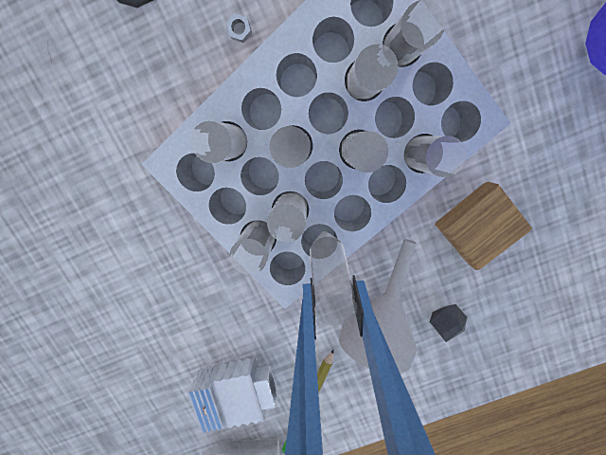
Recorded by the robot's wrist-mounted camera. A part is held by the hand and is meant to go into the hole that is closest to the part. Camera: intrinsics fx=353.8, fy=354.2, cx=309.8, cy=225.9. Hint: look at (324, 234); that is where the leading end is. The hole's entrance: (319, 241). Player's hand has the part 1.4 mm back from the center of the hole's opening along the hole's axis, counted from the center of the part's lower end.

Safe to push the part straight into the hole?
No. Tilt the part's tail end 17.3° toward the camera, pivoting on its leading end. Move the part 3 mm left and 4 mm away from the camera. Then push it straight in.

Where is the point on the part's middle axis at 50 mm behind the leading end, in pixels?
(333, 293)

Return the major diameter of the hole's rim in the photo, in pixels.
37 px

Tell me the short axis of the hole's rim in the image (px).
35 px

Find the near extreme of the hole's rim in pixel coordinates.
(317, 224)

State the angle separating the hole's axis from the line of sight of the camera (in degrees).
16.6°

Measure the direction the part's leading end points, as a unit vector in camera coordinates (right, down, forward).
[-0.05, -0.52, 0.85]

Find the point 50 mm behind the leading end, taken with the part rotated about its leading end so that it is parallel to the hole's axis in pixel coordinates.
(328, 264)

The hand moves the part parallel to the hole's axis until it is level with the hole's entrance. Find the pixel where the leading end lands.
(324, 233)

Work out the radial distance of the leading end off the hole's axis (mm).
6 mm
